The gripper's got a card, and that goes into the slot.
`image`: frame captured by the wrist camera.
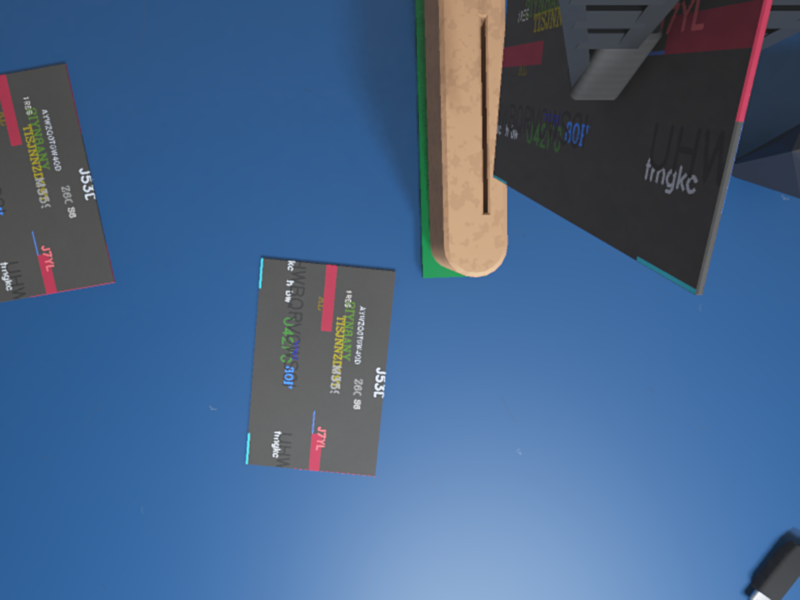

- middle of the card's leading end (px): [503, 63]
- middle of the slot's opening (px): [484, 116]
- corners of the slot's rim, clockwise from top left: [480, 19], [485, 19], [488, 209], [483, 210]
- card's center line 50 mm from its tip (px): [596, 54]
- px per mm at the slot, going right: 3.5
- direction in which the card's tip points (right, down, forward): [-0.10, -0.37, 0.92]
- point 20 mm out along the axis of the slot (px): [498, 98]
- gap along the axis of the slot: 24 mm
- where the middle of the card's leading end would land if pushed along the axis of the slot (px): [486, 90]
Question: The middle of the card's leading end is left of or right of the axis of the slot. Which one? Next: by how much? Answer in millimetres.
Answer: 0 mm
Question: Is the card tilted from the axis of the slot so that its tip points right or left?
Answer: left
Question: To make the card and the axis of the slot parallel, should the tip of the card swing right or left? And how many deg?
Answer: right, 6°
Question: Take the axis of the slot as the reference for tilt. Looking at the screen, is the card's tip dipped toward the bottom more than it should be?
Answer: No
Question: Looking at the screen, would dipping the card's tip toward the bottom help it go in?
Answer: Yes
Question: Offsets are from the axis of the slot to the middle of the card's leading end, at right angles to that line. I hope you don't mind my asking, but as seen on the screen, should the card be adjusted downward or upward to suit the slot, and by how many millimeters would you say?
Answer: Downward, 7 mm
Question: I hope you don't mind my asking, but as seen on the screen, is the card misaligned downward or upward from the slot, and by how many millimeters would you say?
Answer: Upward, 7 mm
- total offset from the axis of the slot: 7 mm
